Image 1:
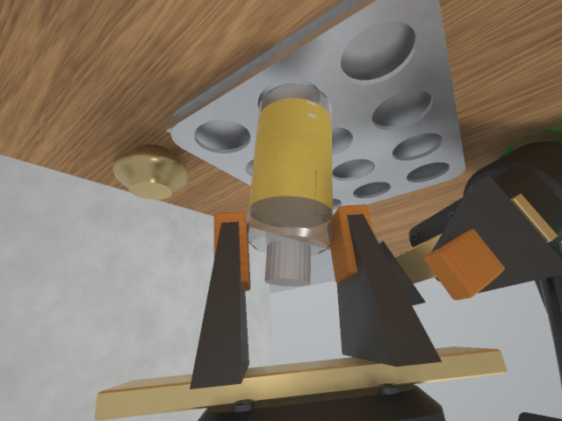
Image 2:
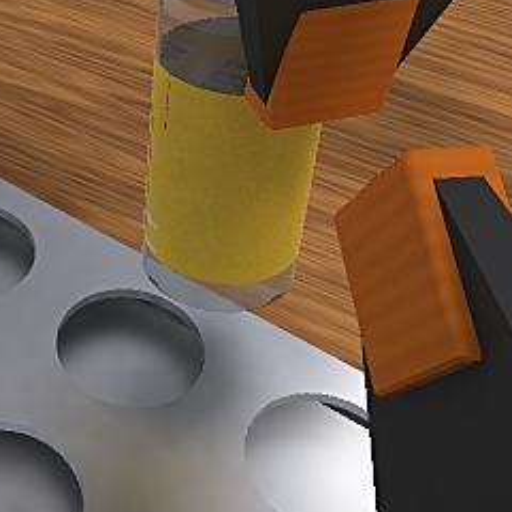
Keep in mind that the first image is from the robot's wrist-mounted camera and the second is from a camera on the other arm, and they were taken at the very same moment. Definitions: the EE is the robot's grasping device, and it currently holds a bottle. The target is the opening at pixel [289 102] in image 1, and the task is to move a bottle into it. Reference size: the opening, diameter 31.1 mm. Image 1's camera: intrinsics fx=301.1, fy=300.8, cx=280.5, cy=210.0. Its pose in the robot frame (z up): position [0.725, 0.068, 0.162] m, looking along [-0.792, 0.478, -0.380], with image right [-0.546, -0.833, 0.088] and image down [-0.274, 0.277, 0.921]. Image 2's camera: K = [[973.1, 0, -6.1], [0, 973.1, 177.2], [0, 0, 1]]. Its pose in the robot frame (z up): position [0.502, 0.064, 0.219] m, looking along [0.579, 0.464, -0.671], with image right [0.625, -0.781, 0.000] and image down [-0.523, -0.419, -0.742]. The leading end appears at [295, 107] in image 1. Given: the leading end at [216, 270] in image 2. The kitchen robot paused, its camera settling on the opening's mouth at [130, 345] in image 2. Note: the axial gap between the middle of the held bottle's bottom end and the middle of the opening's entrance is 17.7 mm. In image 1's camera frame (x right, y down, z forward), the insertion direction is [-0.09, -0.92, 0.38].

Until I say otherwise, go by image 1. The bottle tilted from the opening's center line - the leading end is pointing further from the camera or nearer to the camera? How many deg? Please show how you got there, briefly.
If it were straight, the bottle would be seen about 49° from end-on
It's seen about 48° from end-on
Its tail end leans 49 - 48 = 1° nearer to the camera, so its leading end points further from the camera
Answer: further, 1 degree
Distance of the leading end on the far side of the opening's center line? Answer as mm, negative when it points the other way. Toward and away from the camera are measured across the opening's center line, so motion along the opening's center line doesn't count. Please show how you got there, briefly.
Image 1: leading end at [295, 107], opening at [289, 102]
Image 2: leading end at [216, 270], opening at [130, 345]
Let g be the gap along the axis, d the offset away from image 1's camera, and s the offset to the right in image 1
s ≈ 2.4 mm
In image 1 it looks 2.2 mm out along the axis: 0.75 g + 0.66 d - 0.01 s = 2.2
In image 2 it looks 17.6 mm out along the axis: 0.63 g - 0.48 d - 0.62 s = 17.6
Solving: g = 17.6 mm, d = -16.6 mm
Answer: -16.6
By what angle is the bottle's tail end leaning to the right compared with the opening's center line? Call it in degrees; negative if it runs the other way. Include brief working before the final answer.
Leading end at [295, 107]
50 mm back along its center line: [290, 218]
If it were straight, that would be at [310, 218]
The difference has a component of 19.6 px to the left
At about 2.82 px/mm, that's 19.6 / 2.82 = 7.0 mm
Its tail end leans asin(7.0 / 50) = 8° that way, so its leading end points to the right
Answer: -8
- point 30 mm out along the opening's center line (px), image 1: [295, 154]
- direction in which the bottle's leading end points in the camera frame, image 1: [0.05, -0.92, 0.39]
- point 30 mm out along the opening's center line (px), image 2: [145, 245]
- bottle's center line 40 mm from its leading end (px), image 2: [237, 96]
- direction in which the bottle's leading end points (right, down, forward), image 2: [0.03, 0.83, 0.56]
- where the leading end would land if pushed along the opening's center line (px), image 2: [203, 326]
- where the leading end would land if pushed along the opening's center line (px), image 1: [290, 75]
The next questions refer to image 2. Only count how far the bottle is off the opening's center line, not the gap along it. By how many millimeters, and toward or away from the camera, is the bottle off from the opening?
9.1 mm away from the camera.
